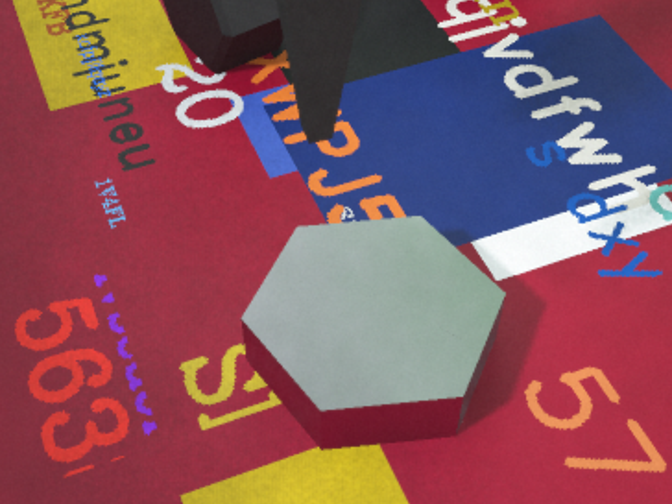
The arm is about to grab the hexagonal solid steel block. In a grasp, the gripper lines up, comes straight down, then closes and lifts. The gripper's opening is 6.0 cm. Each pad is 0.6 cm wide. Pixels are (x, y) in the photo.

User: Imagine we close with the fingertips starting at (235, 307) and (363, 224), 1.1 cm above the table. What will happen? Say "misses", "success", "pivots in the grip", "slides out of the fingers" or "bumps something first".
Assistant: slides out of the fingers
